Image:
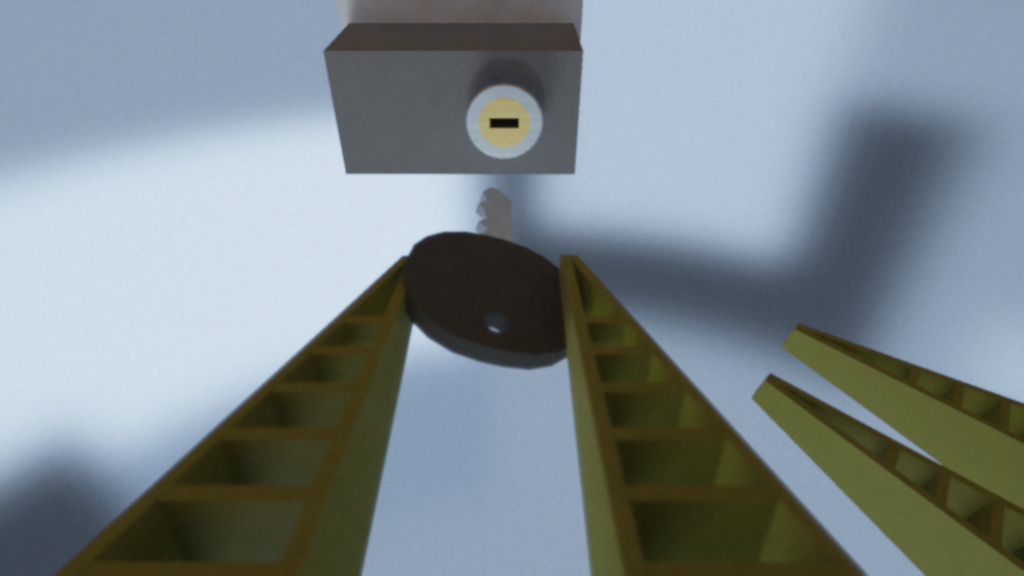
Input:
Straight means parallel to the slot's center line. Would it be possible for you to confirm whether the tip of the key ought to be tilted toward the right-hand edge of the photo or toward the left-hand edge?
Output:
It ought to be tilted toward the right-hand edge.
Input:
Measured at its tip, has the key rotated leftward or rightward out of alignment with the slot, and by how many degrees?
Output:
Leftward, 2°
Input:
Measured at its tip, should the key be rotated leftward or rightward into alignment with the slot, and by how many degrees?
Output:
Rightward, 2°
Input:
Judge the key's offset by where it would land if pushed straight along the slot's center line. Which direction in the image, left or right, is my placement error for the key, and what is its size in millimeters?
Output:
Left, 1.7 mm
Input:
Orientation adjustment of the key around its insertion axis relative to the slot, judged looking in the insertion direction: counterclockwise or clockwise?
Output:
counterclockwise
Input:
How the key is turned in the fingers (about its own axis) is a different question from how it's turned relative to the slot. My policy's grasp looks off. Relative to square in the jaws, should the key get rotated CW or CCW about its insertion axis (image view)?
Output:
CCW
